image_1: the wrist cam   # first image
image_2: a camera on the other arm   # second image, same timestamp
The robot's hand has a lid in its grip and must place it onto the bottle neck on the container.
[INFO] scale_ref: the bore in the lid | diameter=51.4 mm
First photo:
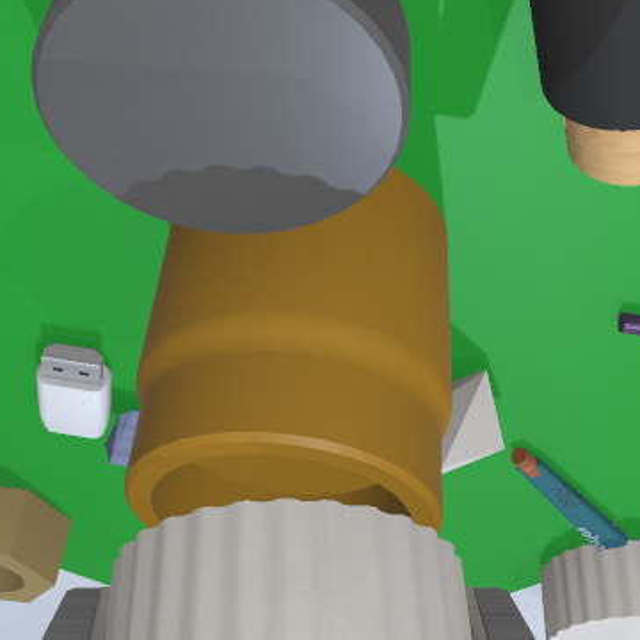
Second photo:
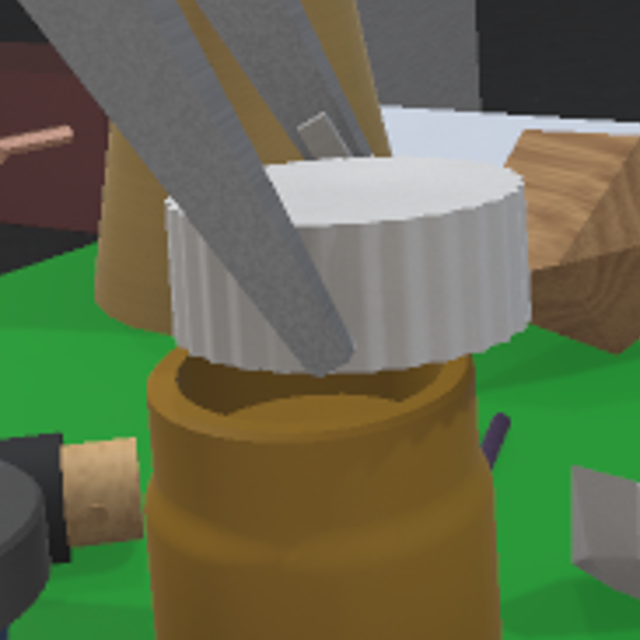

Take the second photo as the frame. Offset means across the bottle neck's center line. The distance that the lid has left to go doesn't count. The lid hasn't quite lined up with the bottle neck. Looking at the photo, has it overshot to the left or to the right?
It has overshot to the right.
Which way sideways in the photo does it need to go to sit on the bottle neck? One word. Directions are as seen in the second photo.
left
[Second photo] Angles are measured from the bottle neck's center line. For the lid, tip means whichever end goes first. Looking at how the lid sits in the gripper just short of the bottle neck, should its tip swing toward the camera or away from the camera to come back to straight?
Its tip should swing 6° away from the camera.
